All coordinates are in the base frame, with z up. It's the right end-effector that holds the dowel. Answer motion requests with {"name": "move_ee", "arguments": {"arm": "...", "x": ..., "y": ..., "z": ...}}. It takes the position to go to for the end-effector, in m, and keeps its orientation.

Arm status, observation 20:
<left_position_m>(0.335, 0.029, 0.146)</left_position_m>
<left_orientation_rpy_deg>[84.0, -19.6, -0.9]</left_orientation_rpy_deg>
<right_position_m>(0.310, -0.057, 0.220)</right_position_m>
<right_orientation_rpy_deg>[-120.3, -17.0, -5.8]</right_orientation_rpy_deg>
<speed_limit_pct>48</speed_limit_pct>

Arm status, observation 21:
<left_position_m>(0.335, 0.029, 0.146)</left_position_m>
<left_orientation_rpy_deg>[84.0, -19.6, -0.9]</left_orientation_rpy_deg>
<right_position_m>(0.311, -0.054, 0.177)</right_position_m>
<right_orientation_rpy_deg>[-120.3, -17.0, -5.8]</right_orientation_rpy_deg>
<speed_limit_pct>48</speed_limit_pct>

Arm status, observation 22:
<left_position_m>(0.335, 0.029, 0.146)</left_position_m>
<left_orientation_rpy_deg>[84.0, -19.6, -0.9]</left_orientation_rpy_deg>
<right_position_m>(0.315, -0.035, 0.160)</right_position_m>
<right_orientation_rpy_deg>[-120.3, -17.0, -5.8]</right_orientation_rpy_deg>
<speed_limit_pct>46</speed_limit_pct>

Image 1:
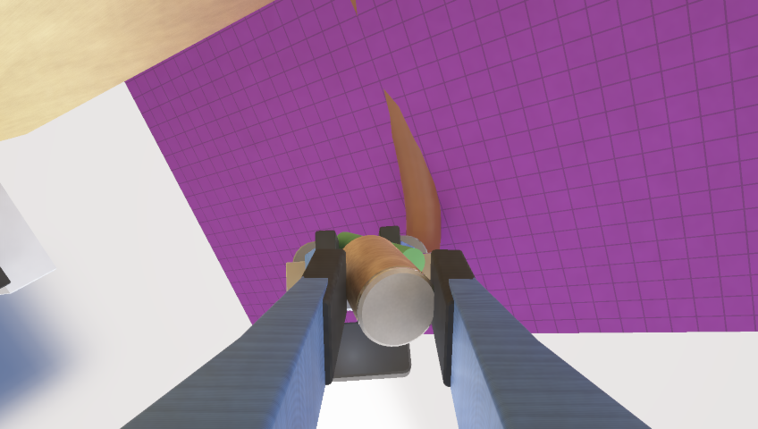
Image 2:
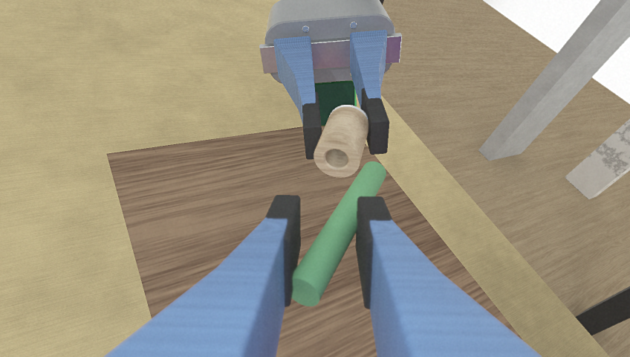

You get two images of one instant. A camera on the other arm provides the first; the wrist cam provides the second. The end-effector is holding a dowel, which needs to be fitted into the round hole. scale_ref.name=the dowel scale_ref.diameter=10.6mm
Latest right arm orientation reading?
[-120.3, -17.0, -5.8]
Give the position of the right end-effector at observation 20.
(0.310, -0.057, 0.220)
